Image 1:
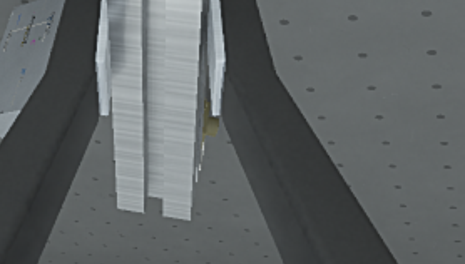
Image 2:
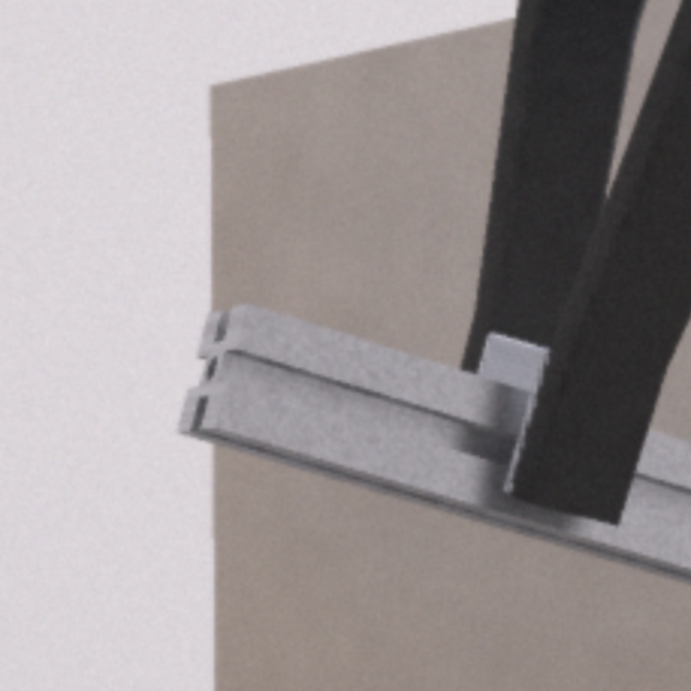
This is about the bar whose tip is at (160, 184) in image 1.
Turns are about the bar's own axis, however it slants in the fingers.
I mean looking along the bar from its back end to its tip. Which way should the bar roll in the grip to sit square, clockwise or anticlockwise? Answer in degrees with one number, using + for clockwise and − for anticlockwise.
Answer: -10

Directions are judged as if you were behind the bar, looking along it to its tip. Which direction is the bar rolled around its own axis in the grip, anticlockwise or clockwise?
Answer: clockwise

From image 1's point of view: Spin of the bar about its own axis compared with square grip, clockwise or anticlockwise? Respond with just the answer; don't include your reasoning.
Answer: clockwise

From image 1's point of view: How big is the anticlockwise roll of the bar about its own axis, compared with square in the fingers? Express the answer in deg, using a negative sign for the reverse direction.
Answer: -10
